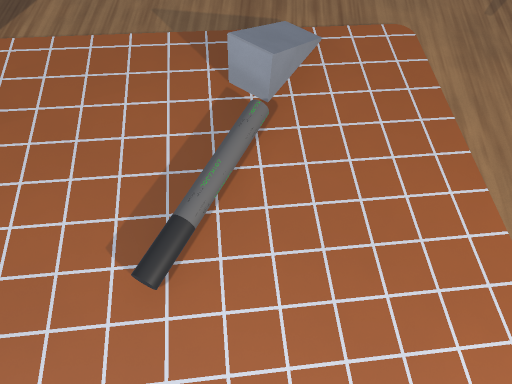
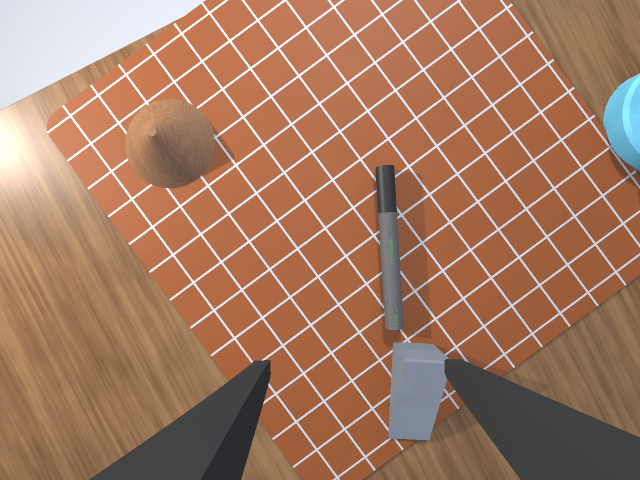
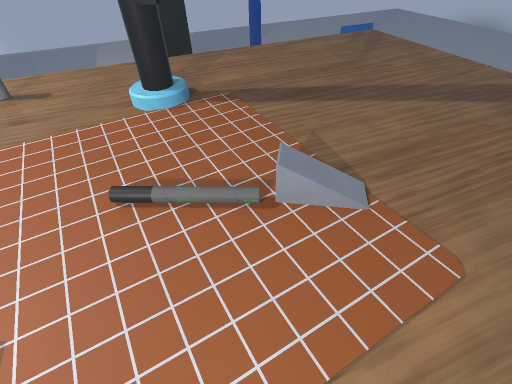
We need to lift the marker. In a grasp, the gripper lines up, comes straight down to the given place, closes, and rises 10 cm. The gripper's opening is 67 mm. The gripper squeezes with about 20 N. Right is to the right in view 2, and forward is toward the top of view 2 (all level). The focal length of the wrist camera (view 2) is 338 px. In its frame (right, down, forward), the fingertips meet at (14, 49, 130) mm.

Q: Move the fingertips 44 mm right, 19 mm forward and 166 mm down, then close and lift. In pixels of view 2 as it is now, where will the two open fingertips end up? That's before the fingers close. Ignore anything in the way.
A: (348, 274) and (425, 274)

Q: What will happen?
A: It's held firmly, and lifts cleanly.

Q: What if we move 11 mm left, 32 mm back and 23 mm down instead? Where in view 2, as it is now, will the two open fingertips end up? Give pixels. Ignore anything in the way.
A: (252, 418) and (401, 417)

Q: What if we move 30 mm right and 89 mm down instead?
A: (337, 316) and (440, 315)

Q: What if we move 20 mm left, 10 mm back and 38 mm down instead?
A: (242, 359) and (377, 358)

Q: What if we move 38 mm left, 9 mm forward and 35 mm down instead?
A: (203, 322) and (340, 321)
